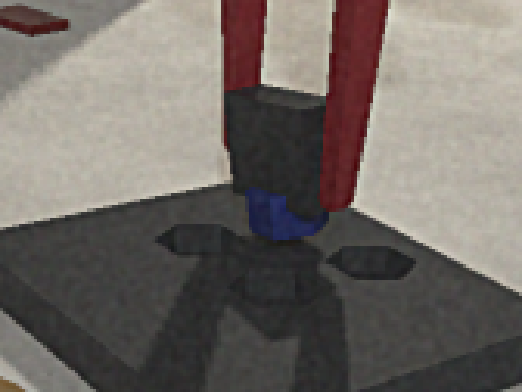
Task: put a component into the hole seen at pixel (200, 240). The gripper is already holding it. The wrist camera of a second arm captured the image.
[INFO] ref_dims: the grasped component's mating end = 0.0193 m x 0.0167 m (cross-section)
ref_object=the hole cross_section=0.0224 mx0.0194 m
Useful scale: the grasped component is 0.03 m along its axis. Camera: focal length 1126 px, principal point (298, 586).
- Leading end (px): (289, 228)
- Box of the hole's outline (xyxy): [156, 224, 244, 256]
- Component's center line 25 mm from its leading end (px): (281, 117)
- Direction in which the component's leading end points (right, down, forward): [0.07, 0.82, 0.57]
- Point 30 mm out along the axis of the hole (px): (200, 110)
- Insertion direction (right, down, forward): [-0.05, 0.78, 0.63]
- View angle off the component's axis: 73°
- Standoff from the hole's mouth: 4 mm
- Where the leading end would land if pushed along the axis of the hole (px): (289, 244)
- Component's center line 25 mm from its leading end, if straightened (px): (295, 119)

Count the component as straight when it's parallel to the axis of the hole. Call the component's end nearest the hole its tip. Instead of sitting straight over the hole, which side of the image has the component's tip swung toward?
Right

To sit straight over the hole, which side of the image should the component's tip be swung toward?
Left

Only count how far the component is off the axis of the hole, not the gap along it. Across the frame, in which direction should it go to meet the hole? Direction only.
left

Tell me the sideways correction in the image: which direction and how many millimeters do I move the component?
Left, 21 mm

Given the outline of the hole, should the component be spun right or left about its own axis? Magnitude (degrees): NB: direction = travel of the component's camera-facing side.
Left, 1°
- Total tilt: 8°
